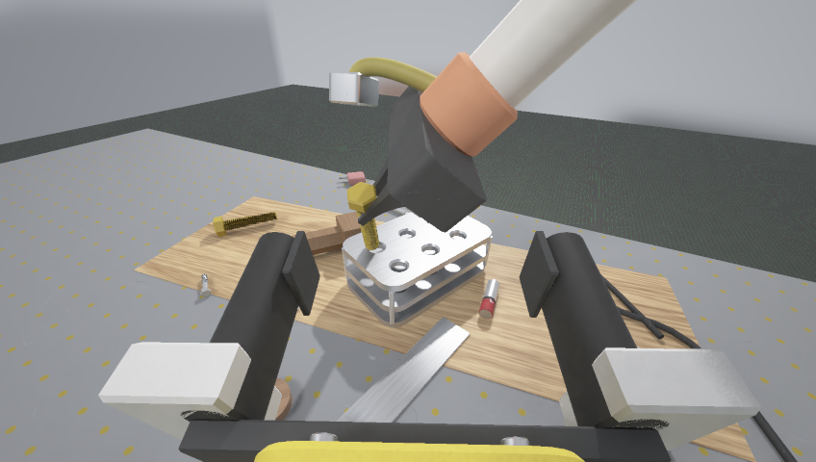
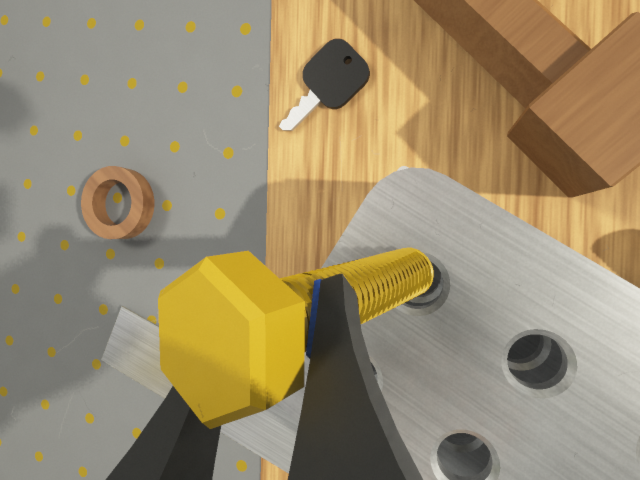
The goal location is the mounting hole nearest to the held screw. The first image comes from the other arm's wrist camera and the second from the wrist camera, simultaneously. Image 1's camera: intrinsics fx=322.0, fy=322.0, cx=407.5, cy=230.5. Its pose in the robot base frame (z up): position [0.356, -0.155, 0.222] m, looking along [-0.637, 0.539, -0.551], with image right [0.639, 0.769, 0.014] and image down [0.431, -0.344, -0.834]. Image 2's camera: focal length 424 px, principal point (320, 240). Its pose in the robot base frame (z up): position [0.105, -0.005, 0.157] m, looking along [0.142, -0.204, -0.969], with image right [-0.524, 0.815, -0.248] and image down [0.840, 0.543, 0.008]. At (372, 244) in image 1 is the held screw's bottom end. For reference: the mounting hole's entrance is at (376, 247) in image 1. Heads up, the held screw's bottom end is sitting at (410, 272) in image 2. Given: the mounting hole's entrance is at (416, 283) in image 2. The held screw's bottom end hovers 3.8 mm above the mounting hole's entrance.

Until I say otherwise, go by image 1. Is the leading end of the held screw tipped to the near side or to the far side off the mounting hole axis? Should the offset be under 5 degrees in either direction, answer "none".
Far side
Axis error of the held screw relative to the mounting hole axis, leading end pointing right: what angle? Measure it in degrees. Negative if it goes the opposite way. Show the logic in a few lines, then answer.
Leading end at (372, 244)
50 mm back along its center line: (366, 215)
If it were straight, that would be at (369, 203)
The difference has a component of 4.0 px left
At about 1.04 px/mm, that's 4.0 / 1.04 = 3.8 mm
Its tail end leans asin(3.8 / 50) = 4° that way, so its leading end points right
So: 4
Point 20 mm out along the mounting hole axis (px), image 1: (375, 231)
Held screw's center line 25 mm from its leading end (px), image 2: (373, 285)
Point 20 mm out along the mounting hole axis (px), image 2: (414, 291)
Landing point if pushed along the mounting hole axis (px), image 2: (411, 271)
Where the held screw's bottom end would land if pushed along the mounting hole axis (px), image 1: (372, 247)
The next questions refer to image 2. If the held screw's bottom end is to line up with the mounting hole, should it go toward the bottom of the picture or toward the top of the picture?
Down
